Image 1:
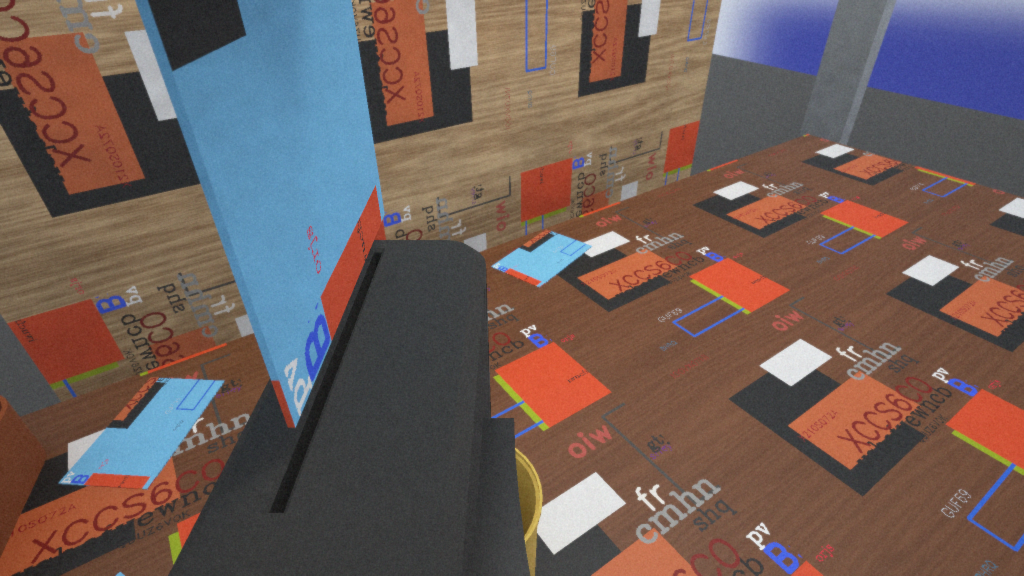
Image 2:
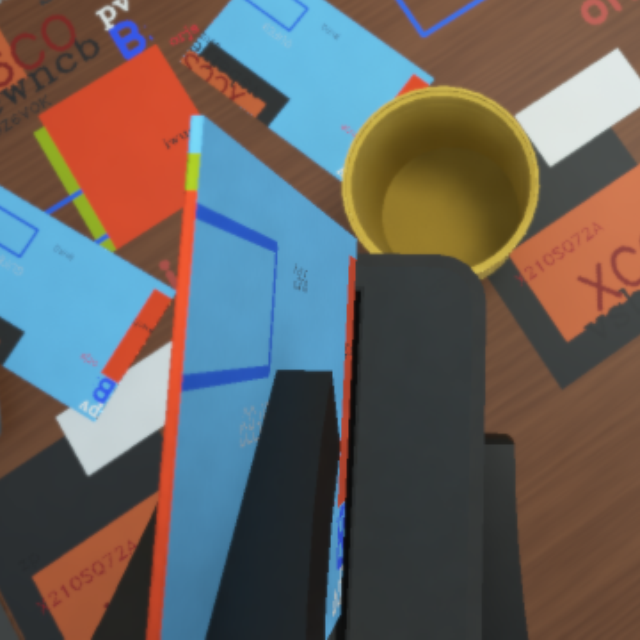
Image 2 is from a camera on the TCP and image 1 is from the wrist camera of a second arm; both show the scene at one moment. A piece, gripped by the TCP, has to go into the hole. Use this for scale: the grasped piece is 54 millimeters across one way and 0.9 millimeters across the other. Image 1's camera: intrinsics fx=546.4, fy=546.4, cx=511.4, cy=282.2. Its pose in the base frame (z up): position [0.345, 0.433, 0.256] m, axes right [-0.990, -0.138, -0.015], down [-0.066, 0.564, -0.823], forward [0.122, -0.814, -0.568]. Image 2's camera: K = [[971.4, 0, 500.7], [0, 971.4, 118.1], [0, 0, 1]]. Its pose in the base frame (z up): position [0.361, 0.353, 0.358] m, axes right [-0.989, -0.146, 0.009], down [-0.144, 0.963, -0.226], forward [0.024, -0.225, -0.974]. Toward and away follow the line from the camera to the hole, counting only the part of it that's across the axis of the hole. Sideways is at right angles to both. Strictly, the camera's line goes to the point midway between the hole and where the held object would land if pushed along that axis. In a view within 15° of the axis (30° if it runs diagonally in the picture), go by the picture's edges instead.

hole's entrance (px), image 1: (340, 344)
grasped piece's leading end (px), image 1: (348, 294)
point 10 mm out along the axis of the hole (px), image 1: (327, 290)
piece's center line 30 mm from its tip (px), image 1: (307, 105)
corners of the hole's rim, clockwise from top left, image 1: (372, 251), (381, 251), (284, 503), (270, 503)
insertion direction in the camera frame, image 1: [0.00, 0.82, 0.57]
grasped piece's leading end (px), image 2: (346, 419)
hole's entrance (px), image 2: (347, 472)
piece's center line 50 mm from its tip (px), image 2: (277, 457)
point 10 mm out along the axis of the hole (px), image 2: (338, 481)
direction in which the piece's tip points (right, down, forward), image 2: [-0.02, 0.22, 0.97]
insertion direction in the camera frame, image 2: [-0.02, 0.22, 0.97]
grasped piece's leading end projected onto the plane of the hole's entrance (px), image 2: (348, 417)
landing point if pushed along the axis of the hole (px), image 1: (352, 311)

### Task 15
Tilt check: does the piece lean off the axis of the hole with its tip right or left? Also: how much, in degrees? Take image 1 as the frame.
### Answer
0°

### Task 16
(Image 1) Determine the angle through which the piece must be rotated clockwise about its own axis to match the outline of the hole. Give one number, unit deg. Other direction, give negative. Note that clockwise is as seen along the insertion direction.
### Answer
0

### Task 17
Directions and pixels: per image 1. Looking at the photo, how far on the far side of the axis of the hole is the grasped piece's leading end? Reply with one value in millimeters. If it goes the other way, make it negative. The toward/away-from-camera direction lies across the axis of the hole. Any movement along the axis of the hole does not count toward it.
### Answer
+7.5

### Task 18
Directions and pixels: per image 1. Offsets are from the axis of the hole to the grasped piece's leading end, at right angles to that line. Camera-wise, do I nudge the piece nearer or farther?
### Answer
nearer
